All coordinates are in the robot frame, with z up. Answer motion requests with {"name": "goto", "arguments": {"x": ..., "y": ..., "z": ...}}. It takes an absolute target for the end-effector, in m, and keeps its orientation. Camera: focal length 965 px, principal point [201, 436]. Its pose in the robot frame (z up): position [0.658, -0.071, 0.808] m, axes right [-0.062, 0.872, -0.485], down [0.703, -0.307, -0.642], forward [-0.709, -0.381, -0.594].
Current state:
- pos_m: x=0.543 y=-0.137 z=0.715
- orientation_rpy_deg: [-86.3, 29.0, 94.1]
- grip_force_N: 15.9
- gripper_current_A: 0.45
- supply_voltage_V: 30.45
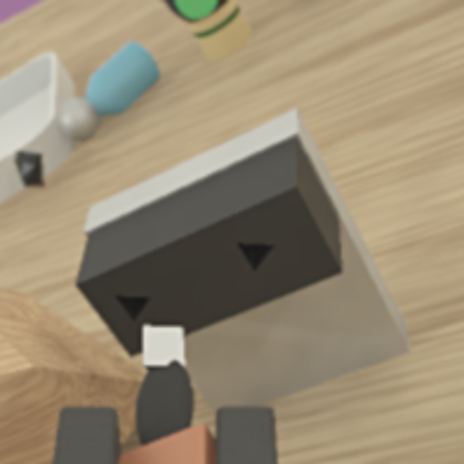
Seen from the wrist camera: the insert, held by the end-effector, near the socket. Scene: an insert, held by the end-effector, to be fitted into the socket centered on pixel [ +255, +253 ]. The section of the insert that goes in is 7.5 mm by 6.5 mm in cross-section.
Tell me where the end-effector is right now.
x=0.543 y=-0.137 z=0.715
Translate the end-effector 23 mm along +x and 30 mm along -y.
{"name": "goto", "arguments": {"x": 0.566, "y": -0.167, "z": 0.715}}
